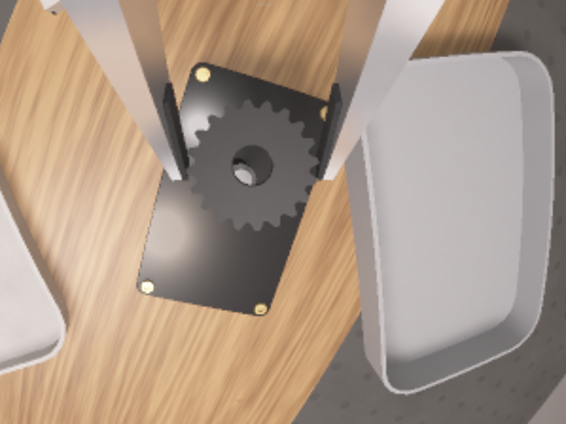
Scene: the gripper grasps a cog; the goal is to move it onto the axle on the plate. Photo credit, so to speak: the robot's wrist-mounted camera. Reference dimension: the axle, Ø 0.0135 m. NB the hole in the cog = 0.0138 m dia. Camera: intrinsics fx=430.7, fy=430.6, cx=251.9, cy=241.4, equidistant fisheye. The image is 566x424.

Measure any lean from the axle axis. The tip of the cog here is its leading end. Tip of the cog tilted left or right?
Right

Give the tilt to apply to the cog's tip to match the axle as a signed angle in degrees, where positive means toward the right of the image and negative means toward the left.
-9.7°

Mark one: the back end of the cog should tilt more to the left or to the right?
right

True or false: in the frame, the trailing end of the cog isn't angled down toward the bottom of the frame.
True

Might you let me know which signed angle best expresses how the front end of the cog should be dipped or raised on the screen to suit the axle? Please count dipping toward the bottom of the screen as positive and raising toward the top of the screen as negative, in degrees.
-9.8°

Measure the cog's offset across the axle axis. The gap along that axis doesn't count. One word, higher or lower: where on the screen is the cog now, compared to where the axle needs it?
higher
